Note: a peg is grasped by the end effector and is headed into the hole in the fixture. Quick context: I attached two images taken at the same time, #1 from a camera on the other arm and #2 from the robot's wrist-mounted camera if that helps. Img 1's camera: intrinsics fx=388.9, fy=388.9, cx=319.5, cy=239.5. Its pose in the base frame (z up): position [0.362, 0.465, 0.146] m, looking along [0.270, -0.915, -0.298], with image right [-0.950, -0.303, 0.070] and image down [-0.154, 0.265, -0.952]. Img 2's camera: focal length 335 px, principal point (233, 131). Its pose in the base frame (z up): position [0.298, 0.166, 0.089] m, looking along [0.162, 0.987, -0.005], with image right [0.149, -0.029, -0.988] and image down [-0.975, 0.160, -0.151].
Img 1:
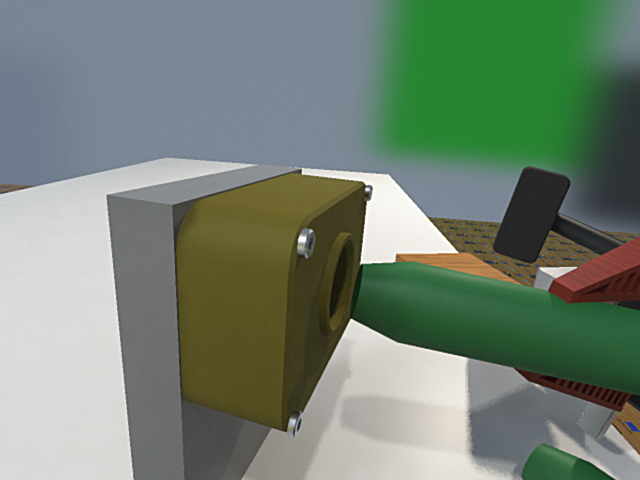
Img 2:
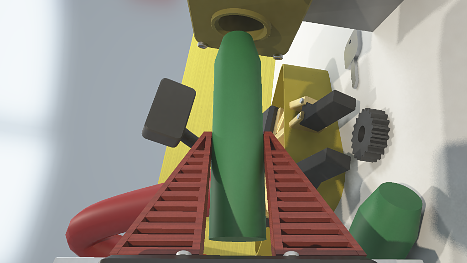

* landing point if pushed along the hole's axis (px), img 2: (239, 31)
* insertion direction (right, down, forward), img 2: [0.15, -0.98, 0.16]
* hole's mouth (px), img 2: (240, 28)
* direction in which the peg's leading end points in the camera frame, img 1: [-0.98, -0.21, 0.01]
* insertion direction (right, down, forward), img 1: [-0.95, -0.15, 0.27]
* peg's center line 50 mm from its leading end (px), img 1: (507, 323)

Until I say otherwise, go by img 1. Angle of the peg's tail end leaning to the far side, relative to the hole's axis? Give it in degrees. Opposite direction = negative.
16

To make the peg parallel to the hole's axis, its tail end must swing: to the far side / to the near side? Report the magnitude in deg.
near side, 16 degrees

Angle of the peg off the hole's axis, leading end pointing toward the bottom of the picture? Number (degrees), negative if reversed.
-1
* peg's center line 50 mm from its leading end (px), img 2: (237, 118)
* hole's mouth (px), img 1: (342, 285)
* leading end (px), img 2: (237, 40)
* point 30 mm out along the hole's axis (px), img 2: (232, 78)

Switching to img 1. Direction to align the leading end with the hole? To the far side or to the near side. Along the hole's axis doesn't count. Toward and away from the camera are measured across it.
far side

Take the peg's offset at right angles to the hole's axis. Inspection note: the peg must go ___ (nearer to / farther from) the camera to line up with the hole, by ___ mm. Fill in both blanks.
Farther from, 4.1 mm
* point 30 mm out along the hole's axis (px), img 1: (434, 302)
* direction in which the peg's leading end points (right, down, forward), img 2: [0.01, -0.92, 0.39]
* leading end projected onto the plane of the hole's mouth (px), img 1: (339, 287)
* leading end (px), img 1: (356, 290)

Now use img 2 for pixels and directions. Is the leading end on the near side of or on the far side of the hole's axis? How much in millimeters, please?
far side, 4.1 mm

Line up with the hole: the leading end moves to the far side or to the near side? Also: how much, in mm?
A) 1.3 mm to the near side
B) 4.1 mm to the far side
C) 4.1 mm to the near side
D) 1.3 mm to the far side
C
